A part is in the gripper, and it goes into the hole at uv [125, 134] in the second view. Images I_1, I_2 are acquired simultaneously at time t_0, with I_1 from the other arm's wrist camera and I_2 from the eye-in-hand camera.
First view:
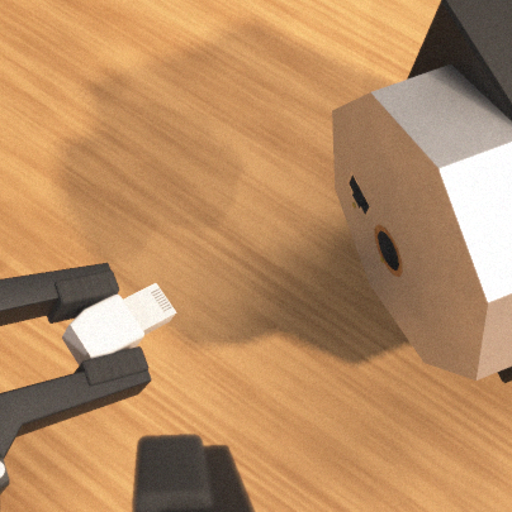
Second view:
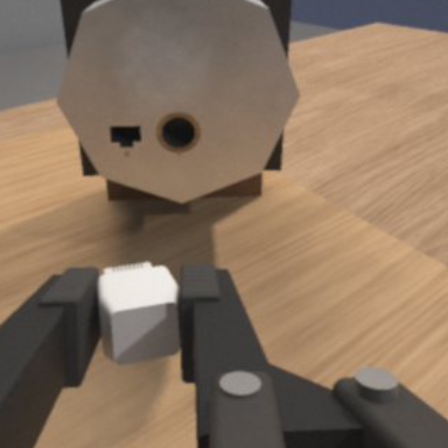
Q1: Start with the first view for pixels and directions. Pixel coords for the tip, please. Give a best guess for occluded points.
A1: (163, 301)

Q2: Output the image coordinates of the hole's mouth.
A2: (359, 194)

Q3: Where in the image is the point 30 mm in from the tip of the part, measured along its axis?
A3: (86, 342)

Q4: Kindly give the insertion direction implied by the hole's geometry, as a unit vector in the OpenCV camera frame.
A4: [0.93, -0.33, 0.14]

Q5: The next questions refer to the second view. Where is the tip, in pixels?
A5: (127, 278)

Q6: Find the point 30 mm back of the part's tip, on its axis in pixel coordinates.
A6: (143, 325)

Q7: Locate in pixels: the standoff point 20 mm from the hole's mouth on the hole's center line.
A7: (119, 157)

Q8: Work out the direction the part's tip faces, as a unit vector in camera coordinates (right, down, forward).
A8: [-0.24, 0.02, 0.97]

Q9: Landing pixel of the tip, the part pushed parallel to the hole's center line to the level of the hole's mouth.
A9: (147, 154)

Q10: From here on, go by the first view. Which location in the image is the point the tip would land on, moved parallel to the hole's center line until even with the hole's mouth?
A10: (365, 226)

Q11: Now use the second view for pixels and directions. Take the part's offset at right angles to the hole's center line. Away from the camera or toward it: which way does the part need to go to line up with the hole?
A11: toward

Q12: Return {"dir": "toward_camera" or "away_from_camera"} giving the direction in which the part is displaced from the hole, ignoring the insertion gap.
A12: {"dir": "away_from_camera"}

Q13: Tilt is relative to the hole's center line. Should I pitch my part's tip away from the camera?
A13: No.

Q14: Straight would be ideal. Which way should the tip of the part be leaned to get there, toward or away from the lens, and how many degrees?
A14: Toward the lens, 26°

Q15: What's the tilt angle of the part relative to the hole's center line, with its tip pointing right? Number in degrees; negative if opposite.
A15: -7
